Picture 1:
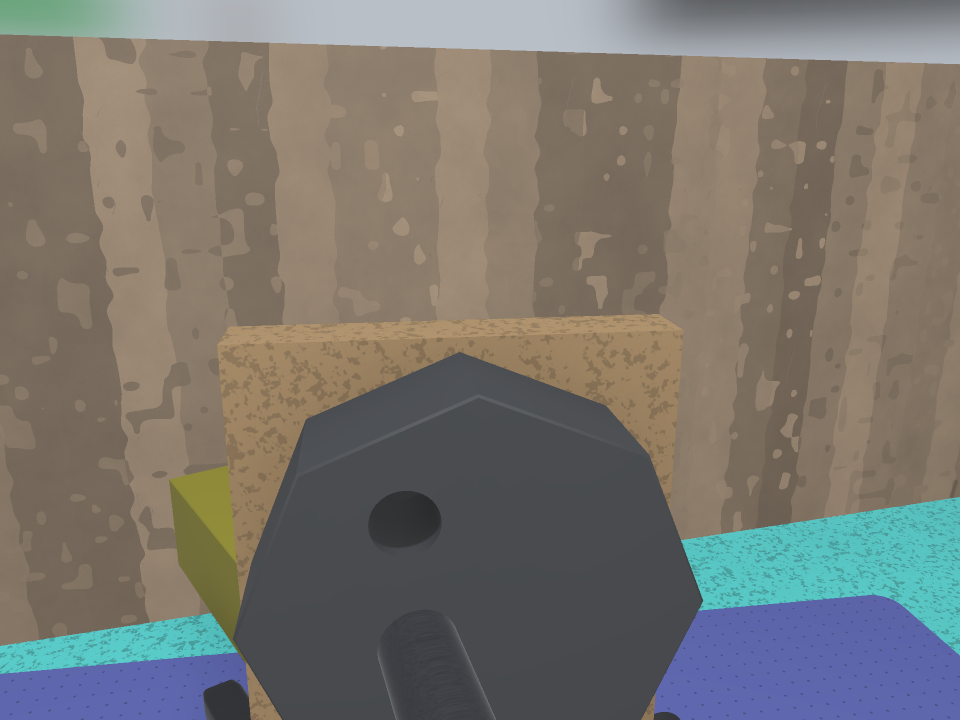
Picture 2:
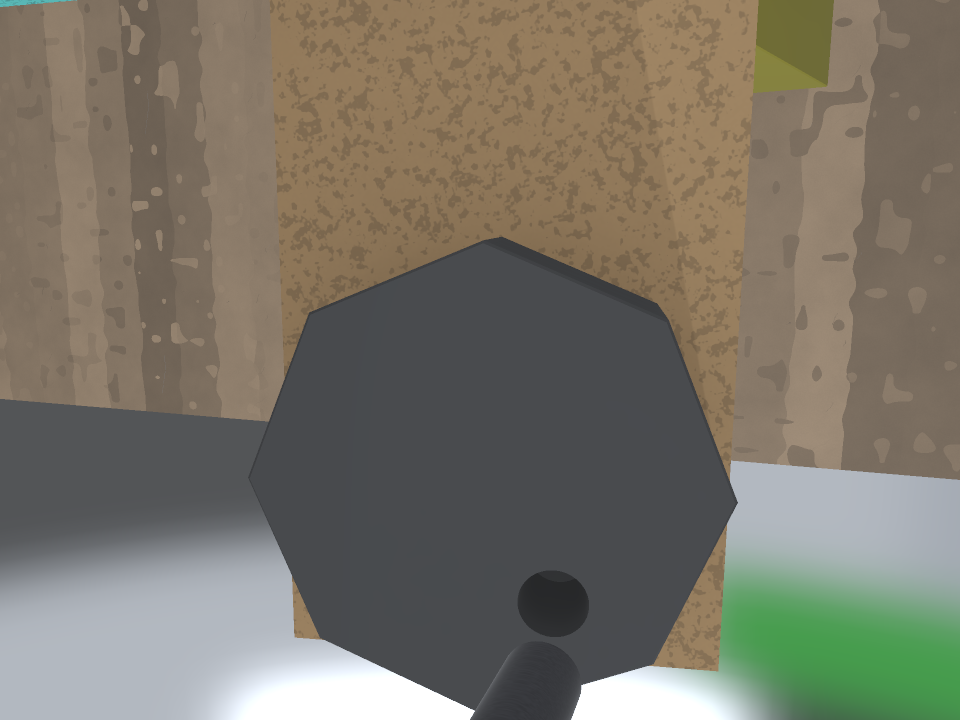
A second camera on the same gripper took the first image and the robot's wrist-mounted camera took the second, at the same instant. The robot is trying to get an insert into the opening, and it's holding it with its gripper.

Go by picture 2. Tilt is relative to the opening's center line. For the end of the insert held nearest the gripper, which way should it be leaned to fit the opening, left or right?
right
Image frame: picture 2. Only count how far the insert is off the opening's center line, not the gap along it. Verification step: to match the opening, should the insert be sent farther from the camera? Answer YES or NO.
YES
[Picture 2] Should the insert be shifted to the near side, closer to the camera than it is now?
No
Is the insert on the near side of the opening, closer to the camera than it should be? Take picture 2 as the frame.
Yes
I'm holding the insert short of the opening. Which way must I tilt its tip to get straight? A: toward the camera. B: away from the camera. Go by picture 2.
A
